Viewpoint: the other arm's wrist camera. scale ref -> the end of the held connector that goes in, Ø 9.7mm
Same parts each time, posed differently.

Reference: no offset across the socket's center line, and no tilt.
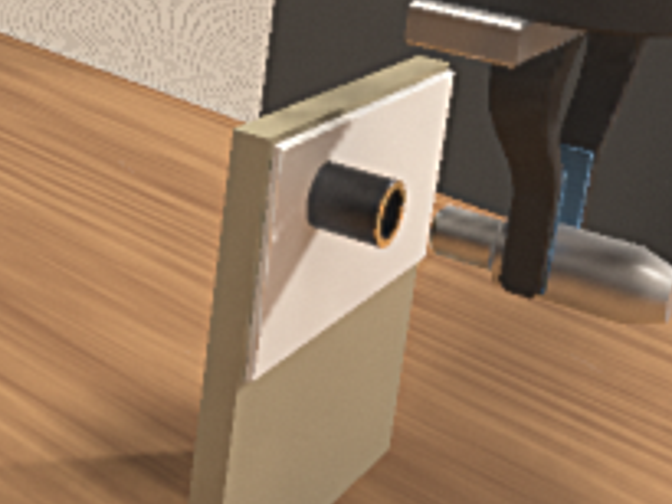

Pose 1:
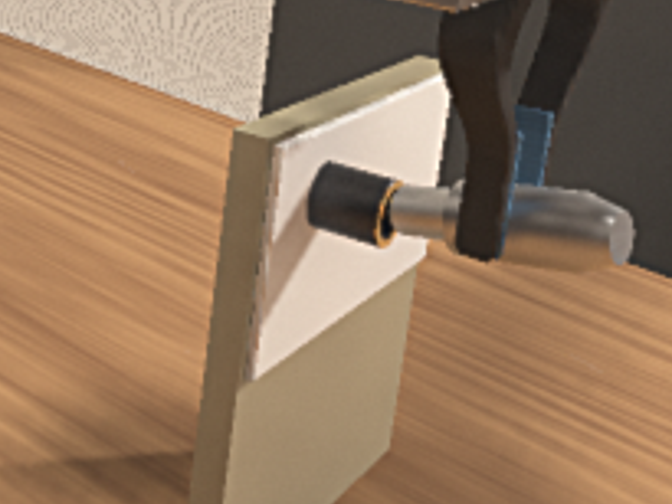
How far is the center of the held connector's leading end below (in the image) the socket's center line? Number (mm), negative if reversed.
-1.5

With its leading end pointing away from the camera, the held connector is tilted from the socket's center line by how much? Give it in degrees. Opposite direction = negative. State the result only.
14

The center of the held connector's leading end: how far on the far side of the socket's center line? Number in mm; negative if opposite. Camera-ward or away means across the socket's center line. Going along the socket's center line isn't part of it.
-4.4

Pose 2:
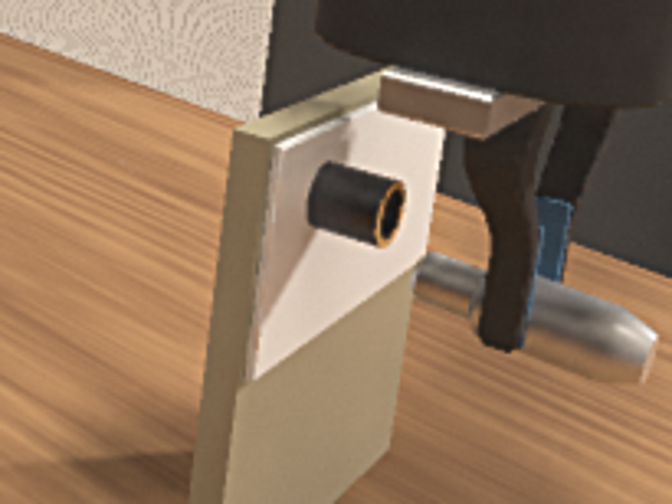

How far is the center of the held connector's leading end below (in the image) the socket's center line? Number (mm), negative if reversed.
9.1

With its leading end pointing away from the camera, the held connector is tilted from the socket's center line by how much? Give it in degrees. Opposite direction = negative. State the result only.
-1
